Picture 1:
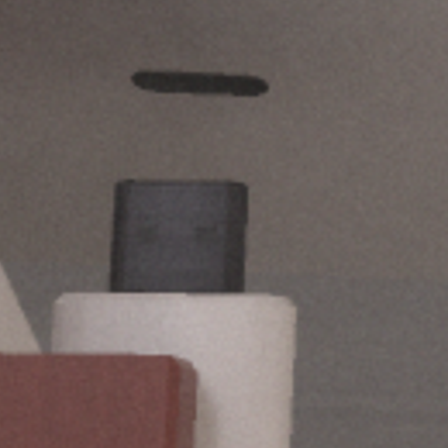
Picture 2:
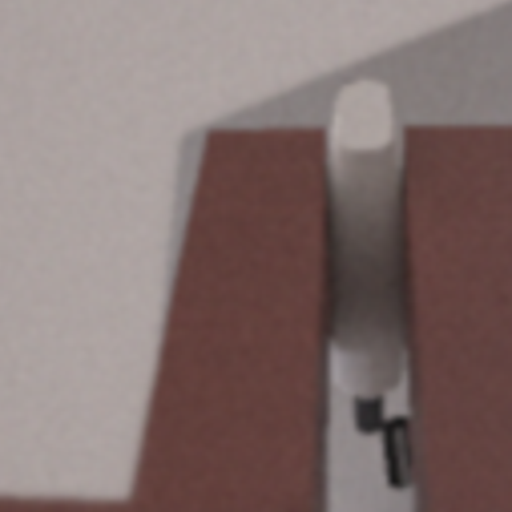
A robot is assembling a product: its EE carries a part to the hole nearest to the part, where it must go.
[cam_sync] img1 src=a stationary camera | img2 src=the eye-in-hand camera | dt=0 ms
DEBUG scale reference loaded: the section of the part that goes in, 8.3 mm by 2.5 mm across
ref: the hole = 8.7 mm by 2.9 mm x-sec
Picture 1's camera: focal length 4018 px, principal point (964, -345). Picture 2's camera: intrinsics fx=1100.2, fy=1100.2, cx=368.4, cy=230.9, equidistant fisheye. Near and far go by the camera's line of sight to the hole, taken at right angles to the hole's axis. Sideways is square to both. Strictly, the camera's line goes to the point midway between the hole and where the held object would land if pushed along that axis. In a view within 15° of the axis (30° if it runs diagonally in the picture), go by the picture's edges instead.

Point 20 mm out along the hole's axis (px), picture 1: (147, 376)
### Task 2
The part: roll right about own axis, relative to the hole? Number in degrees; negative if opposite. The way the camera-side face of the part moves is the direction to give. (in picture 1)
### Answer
4
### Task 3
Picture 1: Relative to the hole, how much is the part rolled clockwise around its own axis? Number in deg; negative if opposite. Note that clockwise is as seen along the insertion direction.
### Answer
4
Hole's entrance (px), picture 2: (399, 451)
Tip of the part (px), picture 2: (368, 401)
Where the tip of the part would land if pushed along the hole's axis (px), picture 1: (199, 83)
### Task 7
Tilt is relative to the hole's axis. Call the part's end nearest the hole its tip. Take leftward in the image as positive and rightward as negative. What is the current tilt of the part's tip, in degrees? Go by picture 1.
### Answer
7°
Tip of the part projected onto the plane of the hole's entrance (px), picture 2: (399, 451)
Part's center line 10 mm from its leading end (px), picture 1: (173, 345)
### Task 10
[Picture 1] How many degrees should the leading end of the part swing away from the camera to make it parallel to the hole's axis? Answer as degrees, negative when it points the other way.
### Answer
21
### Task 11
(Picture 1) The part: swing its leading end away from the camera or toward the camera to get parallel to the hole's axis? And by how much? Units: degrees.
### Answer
Away, 21°
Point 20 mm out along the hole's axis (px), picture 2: (303, 293)
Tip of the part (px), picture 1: (182, 182)
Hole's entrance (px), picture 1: (199, 83)
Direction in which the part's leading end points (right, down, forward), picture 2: [0.01, 0.82, 0.57]
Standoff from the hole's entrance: 0.69 cm
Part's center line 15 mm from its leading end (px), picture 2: (366, 255)
